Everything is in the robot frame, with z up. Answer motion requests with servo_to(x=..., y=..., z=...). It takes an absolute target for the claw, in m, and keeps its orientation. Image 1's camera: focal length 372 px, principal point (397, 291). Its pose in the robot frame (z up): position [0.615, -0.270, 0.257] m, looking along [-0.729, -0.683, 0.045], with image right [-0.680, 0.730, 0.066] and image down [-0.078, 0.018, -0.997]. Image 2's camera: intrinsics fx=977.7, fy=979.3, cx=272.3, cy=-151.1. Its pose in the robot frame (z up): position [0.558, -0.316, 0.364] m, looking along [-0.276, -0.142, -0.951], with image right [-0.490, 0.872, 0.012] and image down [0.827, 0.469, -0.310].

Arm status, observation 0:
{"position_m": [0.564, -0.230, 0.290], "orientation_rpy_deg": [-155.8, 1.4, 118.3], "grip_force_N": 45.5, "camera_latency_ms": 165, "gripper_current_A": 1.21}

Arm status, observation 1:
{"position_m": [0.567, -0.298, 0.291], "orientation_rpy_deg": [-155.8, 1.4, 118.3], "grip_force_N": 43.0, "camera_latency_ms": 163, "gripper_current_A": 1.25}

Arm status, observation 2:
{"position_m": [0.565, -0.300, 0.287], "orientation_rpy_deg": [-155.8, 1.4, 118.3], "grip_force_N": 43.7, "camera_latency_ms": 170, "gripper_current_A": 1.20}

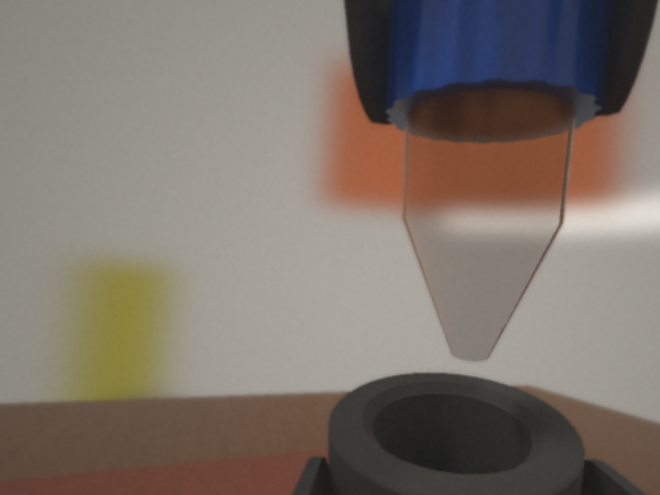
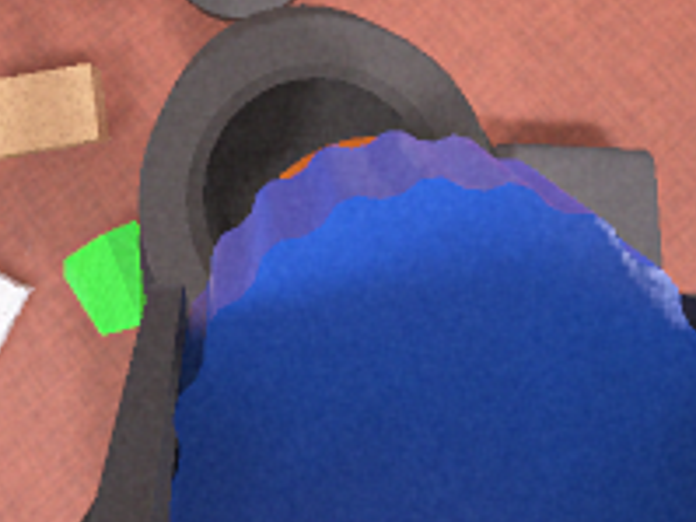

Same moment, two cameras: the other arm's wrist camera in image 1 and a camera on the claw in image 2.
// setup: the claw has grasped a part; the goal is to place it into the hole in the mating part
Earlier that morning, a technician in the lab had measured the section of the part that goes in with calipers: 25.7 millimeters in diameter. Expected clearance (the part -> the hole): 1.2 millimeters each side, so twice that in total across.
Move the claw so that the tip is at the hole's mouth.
servo_to(x=0.565, y=-0.303, z=0.275)
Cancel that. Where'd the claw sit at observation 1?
[0.567, -0.298, 0.291]
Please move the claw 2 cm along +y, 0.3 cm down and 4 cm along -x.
servo_to(x=0.525, y=-0.280, z=0.284)
